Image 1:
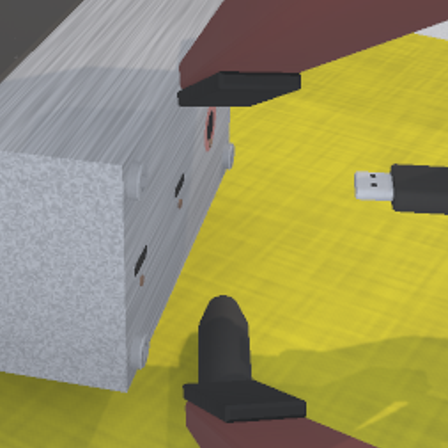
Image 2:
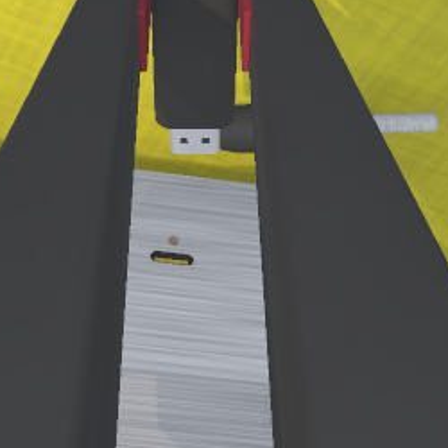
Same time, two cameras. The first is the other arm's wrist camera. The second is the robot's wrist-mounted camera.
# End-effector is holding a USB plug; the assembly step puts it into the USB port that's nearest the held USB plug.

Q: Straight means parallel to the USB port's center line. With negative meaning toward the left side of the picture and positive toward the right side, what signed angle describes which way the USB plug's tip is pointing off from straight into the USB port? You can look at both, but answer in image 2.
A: +8.0°
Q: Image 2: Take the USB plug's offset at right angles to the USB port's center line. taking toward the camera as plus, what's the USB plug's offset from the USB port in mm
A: +4.6 mm
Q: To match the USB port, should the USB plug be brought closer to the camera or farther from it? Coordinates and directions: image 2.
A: Farther
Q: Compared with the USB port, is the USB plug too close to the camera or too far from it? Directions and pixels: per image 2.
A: Too close
